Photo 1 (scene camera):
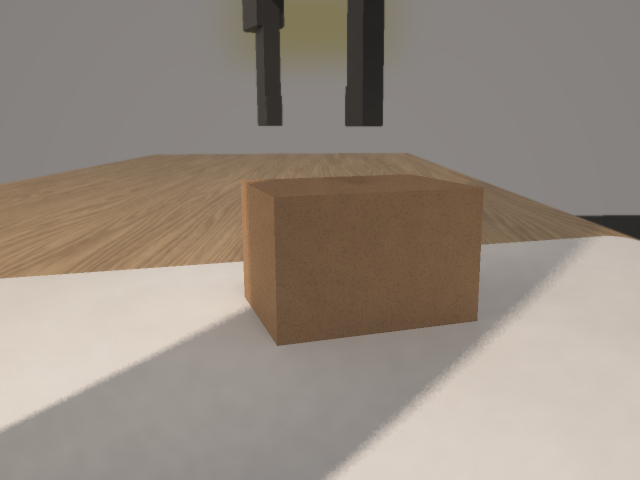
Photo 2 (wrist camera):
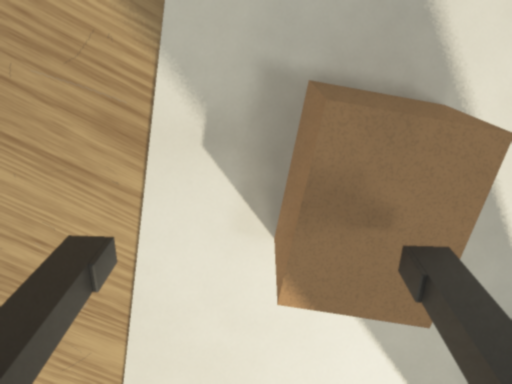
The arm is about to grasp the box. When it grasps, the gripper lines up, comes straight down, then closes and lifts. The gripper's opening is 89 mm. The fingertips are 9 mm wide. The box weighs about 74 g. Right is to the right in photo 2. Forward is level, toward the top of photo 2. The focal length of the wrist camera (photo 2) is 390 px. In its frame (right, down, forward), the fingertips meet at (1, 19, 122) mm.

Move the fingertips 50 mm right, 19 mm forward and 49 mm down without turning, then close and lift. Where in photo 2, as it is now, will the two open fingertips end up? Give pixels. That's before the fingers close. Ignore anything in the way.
(273, 148) and (491, 154)

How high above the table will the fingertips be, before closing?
29 mm

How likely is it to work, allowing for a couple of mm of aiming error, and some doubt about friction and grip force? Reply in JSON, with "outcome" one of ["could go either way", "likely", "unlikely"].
{"outcome": "likely"}

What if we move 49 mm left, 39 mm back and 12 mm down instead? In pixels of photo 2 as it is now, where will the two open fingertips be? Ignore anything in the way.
(14, 318) and (246, 326)
